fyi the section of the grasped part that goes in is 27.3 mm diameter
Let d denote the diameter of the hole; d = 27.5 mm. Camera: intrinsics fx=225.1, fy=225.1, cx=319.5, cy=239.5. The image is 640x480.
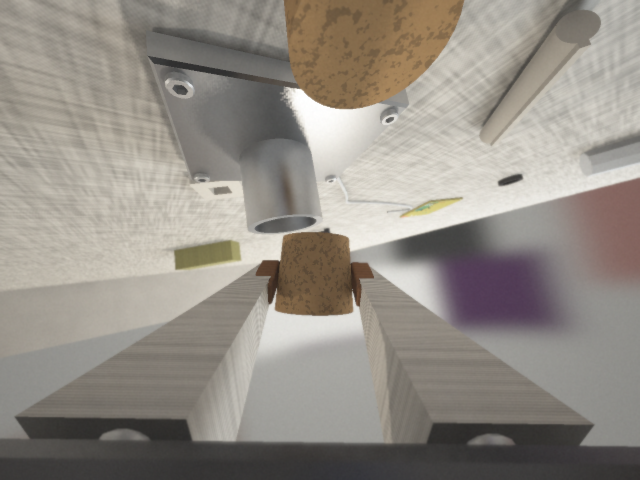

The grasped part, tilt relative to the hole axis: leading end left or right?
Right

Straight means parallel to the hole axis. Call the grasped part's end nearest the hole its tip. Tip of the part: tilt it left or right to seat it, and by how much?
Left by 11°

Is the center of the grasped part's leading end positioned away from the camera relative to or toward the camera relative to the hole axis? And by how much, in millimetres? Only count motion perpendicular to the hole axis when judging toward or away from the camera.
Toward, 12 mm

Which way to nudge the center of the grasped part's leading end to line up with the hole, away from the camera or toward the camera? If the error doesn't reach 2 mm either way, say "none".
Away
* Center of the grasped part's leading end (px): (316, 238)
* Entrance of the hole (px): (286, 225)
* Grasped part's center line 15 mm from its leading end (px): (315, 277)
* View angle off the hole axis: 77°
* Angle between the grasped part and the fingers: 59°
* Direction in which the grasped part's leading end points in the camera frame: [0.02, -0.98, 0.17]
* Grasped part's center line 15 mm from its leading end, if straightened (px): (322, 277)
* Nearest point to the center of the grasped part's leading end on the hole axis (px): (289, 247)
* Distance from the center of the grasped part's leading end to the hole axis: 17 mm
